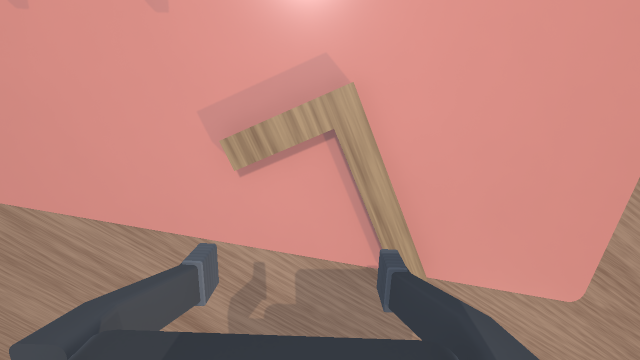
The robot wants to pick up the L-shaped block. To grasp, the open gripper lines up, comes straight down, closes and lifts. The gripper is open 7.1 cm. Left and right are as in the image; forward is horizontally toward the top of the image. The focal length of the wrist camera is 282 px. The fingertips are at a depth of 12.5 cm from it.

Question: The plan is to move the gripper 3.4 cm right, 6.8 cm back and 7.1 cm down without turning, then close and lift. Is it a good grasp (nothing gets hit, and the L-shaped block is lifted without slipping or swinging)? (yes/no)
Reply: no
